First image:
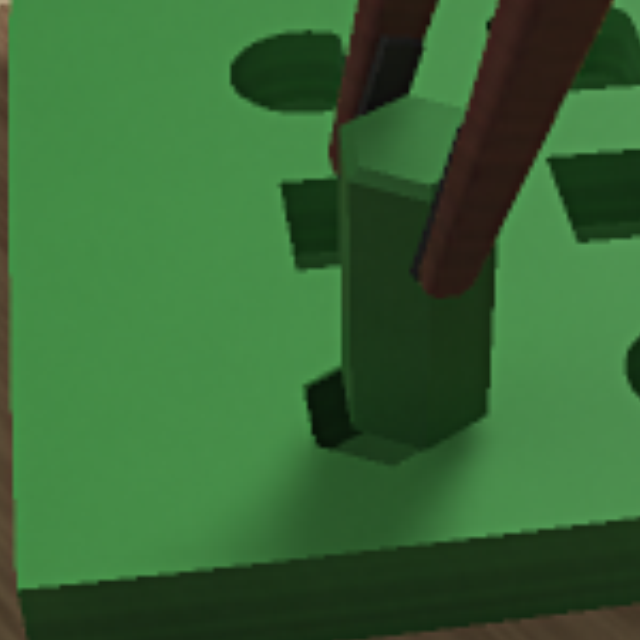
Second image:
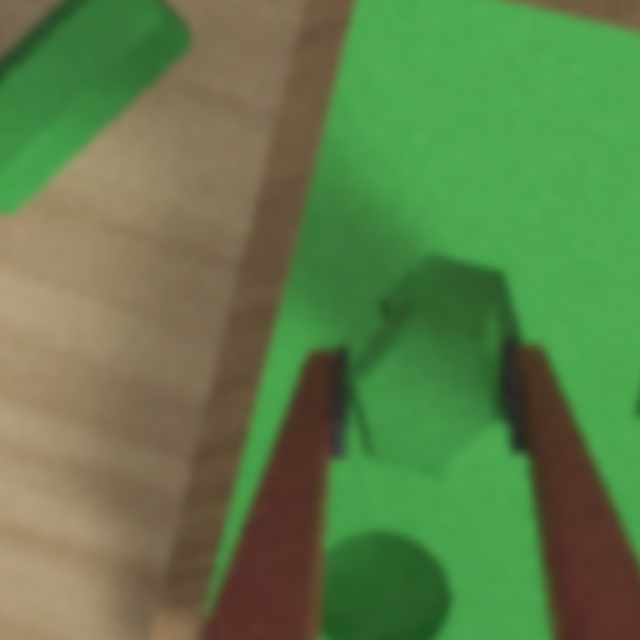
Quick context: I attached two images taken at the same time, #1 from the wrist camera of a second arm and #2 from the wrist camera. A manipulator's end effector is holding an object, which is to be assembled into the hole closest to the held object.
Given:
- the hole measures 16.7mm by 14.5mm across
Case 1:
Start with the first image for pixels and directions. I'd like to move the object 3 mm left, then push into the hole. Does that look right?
No. Tilt the object's back end 2° away from the camera, pivoting on its leading end. Then make that move, and slide it straight in.

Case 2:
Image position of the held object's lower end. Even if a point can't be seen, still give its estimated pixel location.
(414, 401)

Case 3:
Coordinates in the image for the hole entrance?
(380, 406)

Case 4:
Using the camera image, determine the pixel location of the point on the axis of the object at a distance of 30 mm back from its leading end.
(418, 167)

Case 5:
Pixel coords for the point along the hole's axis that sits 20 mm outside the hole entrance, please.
(379, 251)

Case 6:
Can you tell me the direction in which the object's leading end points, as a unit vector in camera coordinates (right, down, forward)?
[-0.03, 0.73, 0.69]

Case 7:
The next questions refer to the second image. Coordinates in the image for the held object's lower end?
(441, 351)

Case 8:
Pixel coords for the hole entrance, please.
(451, 323)

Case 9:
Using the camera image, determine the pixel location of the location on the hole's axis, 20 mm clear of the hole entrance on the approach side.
(450, 349)

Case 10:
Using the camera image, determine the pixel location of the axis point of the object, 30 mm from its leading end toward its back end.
(426, 397)

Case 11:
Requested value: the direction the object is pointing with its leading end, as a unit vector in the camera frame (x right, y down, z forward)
[0.08, 0.10, 0.99]

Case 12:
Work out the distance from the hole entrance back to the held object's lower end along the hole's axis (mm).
0 mm

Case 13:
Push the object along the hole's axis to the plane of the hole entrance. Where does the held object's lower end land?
(442, 351)

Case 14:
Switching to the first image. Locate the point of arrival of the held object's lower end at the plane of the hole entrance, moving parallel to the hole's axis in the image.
(414, 404)

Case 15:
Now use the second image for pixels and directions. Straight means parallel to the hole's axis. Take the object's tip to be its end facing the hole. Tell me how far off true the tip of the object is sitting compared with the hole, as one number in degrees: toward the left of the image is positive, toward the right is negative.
-2°

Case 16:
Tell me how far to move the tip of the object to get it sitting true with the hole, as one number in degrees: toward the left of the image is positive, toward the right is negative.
2°

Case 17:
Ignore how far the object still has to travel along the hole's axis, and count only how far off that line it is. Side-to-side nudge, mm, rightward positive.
1 mm

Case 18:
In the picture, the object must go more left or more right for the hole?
More right
